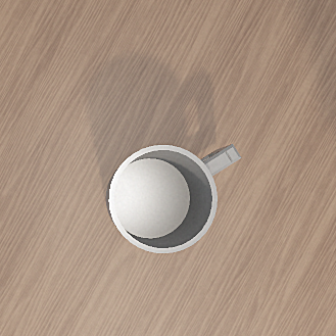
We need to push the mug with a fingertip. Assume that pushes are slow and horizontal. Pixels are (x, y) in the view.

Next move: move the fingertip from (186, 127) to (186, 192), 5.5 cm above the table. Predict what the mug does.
It slides, and turns clockwise by about 20° (seen from above).

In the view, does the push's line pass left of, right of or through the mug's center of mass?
Right of it

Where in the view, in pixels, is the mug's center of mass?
(161, 194)

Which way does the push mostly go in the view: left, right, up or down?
down
